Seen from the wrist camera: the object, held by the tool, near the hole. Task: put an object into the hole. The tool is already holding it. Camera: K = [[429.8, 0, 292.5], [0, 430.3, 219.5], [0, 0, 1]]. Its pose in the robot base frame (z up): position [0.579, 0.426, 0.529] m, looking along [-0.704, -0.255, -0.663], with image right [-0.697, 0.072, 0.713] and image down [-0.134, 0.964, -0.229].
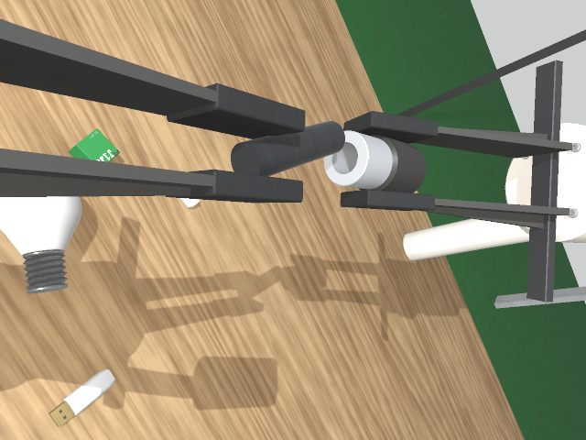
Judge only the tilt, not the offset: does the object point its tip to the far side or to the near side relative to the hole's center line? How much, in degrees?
9° to the far side

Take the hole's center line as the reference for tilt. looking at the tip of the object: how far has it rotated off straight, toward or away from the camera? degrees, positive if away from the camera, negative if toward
+9°

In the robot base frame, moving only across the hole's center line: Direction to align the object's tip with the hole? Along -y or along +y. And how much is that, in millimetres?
7.1 mm +y

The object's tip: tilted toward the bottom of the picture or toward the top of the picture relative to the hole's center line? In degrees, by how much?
17° up

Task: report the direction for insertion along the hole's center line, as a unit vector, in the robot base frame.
[-0.99, -0.12, 0.00]

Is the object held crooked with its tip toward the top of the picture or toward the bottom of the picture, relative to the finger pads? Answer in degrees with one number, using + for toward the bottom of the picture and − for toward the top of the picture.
-19

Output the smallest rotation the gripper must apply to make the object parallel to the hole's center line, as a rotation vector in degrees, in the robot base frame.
[0, -1, -19]

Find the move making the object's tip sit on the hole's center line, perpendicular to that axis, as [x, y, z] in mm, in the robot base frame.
[-0.8, 7.1, -1.5]

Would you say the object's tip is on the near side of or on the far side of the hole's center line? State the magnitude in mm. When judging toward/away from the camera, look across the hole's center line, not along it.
2.3 mm to the far side

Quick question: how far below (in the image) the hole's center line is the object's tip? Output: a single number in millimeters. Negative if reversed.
-7.0

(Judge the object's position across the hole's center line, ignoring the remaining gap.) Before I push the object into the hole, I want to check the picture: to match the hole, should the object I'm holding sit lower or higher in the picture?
lower

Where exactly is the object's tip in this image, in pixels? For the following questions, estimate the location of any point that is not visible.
[331, 137]

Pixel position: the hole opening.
[344, 158]

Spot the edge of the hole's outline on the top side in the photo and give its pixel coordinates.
[348, 142]

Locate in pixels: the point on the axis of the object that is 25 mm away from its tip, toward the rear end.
[293, 148]

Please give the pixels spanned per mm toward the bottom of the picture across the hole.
2.4

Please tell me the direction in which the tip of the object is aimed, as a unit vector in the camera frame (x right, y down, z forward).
[0.62, -0.30, 0.73]

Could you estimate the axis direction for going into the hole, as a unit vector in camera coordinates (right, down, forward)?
[0.69, 0.02, 0.73]

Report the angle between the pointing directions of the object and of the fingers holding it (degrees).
19

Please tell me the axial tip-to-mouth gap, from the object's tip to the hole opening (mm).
8.9

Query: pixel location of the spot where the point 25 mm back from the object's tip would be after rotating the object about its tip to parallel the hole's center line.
[288, 126]

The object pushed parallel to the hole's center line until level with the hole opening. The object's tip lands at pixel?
[344, 140]

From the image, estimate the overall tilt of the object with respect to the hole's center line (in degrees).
19
